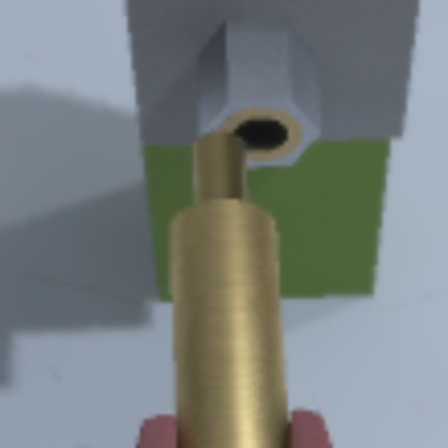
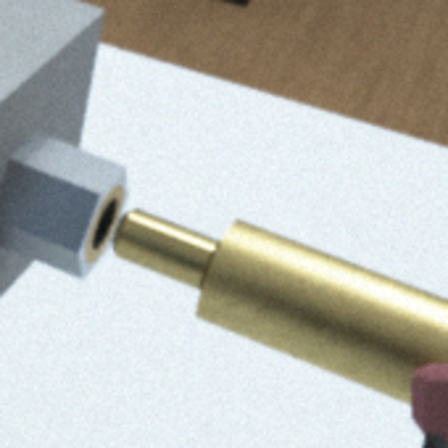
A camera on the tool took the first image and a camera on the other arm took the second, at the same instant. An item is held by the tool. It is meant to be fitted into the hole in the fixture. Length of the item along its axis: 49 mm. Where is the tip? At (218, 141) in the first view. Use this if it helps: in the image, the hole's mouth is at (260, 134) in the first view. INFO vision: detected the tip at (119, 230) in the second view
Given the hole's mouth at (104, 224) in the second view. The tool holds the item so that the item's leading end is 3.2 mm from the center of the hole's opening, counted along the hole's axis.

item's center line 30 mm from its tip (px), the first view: (231, 396)
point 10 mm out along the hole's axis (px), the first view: (264, 212)
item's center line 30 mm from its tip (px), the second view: (399, 340)
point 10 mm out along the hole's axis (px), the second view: (189, 258)
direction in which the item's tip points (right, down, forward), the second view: [-0.87, -0.40, 0.28]
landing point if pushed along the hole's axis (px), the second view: (92, 218)
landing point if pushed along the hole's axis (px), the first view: (217, 116)

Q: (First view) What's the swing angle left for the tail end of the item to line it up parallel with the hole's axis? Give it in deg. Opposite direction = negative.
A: 0.3

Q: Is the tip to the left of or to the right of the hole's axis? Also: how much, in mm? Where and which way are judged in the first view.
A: left, 4.5 mm

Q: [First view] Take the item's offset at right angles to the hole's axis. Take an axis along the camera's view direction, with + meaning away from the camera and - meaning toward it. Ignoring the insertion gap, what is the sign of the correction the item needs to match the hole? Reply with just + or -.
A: +

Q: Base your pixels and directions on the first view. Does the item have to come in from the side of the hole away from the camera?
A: No

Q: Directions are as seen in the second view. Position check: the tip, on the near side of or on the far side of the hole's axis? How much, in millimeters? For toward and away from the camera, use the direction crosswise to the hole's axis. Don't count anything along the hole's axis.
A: near side, 5.6 mm

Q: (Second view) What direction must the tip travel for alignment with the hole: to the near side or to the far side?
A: far side
